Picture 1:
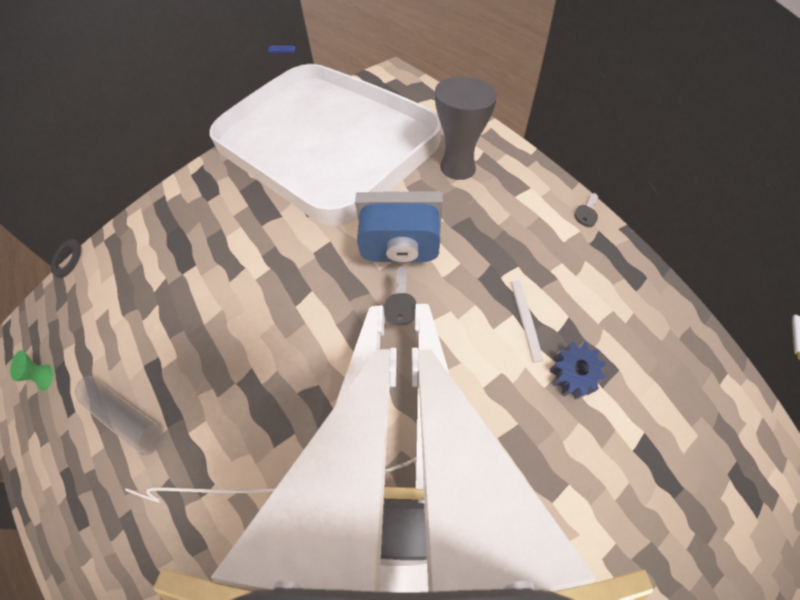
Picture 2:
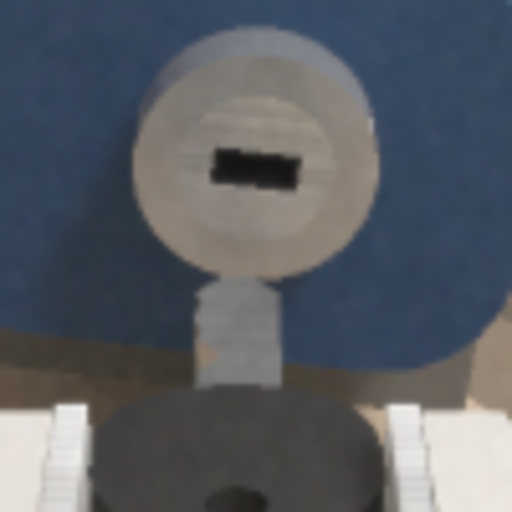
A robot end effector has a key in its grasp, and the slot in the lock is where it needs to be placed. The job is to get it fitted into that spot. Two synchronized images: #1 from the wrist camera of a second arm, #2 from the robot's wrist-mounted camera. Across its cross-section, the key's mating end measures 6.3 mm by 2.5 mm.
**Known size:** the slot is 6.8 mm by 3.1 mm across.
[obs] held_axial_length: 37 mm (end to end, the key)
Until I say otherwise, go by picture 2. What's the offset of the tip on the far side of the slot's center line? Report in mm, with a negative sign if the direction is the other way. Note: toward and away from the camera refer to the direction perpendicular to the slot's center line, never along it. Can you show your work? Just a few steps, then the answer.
Picture 2: tip at (236, 290), slot at (255, 169)
Picture 1: tip at (401, 267), slot at (402, 253)
Let g be the gap along the axis, d the offset away from picture 2's camera, and s the offset to the right in picture 2
s ≈ -1.6 mm
In picture 2 it looks 9.2 mm out along the axis: 0.4 g + 0.92 d + 0.01 s = 9.2
In picture 1 it looks 8.4 mm out along the axis: 0.85 g + 0.52 d - 0.1 s = 8.4
Solving: g = 4.9 mm, d = 7.9 mm
So: 7.9

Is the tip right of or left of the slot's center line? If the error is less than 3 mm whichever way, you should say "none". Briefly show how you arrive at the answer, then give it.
Tip at (236, 290), slot at (255, 169)
Gap along the axis ≈ 4.8 mm
Pushed straight in, it lands at (236, 262)
Its miss has a component of 20.0 px left
Scale that way ≈ 12.82 px/mm
Offset = 20.0 / 12.82 = 1.6 mm
So: none

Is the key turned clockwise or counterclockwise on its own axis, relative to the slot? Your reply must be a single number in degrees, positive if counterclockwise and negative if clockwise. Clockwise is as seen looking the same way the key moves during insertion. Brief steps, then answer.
Across its tip, its midline runs from (224, 290) to (248, 290)
Matched to the slot, that would run from (224, 288) to (248, 291)
So it's rolled about 7° counterclockwise
So: 7
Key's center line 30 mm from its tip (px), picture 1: (400, 312)
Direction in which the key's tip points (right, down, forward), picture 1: [0.03, -0.90, 0.43]
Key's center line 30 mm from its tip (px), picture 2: (236, 497)
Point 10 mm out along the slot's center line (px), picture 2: (256, 224)
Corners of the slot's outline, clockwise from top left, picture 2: (214, 146), (302, 156), (296, 192), (209, 182)
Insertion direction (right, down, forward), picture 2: [0.01, -0.38, 0.93]
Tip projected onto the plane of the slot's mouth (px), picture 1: (401, 260)
